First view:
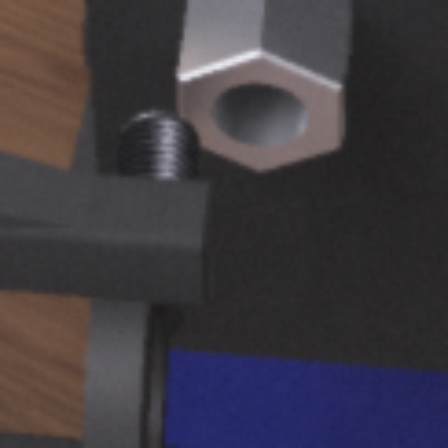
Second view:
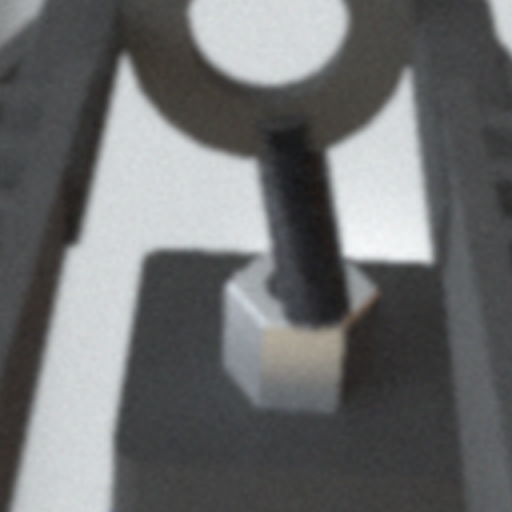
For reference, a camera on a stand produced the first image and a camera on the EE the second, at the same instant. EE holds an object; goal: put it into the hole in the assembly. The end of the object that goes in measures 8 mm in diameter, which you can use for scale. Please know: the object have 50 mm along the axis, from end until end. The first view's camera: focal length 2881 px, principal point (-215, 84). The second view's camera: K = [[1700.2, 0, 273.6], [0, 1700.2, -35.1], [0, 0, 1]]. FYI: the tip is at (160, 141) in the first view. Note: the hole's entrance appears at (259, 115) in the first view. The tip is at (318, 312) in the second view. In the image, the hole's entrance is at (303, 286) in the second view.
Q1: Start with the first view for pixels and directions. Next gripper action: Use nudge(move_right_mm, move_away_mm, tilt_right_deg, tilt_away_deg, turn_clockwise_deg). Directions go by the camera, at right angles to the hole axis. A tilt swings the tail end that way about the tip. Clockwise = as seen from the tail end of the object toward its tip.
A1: nudge(8.9, -2.4, -1, 12, 0)
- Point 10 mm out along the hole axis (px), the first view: (250, 196)
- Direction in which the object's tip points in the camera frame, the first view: [0.18, -0.60, 0.78]
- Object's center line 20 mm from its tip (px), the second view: (290, 151)
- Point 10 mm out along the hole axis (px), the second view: (308, 211)
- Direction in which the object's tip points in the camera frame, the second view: [0.15, 0.92, 0.36]
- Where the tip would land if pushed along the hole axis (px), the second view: (316, 333)
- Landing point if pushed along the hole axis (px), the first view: (163, 119)

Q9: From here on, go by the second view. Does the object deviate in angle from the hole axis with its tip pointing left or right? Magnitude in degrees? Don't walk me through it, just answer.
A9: 12° right
